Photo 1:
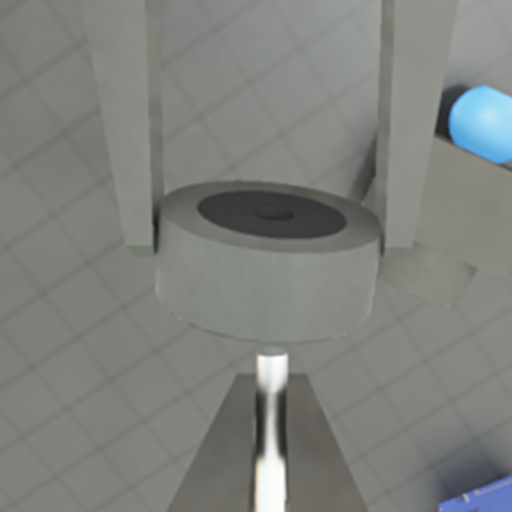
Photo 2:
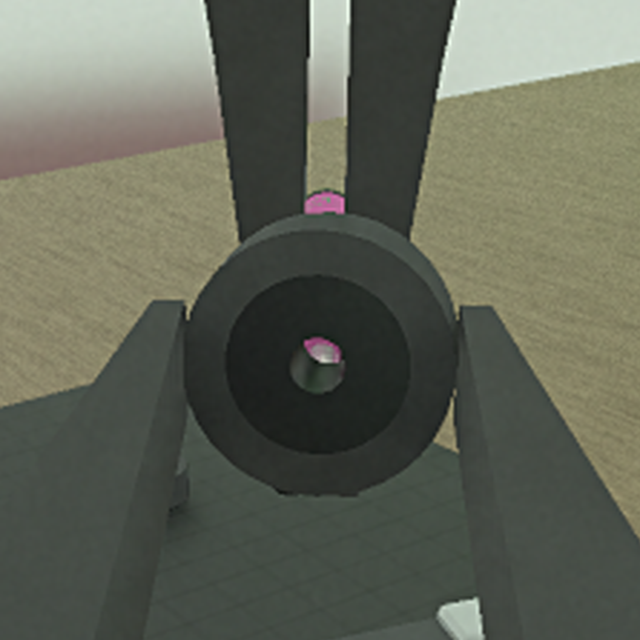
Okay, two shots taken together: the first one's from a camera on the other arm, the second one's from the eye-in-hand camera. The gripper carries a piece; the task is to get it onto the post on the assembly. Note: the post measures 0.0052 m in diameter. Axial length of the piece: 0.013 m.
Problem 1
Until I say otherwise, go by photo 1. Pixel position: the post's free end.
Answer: [271, 352]
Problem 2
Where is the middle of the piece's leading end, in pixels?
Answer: [263, 300]
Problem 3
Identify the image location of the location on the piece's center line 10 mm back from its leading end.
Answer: [270, 231]
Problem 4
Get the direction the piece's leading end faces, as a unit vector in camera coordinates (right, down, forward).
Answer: [-0.11, 0.89, 0.44]
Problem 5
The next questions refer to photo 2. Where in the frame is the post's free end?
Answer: [317, 476]
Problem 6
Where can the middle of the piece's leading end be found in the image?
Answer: [329, 337]
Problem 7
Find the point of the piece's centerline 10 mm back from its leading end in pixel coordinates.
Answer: [320, 360]
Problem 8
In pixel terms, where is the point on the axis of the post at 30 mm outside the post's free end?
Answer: [314, 593]
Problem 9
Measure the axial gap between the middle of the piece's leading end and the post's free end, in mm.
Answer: 16.4 mm
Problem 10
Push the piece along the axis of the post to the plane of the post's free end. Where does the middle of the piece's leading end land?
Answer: [330, 290]
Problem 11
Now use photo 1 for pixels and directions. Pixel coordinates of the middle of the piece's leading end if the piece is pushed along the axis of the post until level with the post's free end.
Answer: [262, 410]
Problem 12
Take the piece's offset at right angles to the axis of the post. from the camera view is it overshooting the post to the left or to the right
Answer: to the left
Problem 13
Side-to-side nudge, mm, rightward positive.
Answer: 1.3 mm
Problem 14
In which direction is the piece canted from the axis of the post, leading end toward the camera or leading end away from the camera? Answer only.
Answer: Away
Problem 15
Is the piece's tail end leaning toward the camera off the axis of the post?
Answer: Yes
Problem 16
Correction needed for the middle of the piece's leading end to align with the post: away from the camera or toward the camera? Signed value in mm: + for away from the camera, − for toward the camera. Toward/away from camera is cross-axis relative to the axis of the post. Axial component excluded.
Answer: 25.7
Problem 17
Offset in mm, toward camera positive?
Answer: 25.7 mm
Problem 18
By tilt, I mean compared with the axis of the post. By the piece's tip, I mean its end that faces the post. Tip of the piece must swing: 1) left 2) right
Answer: 2
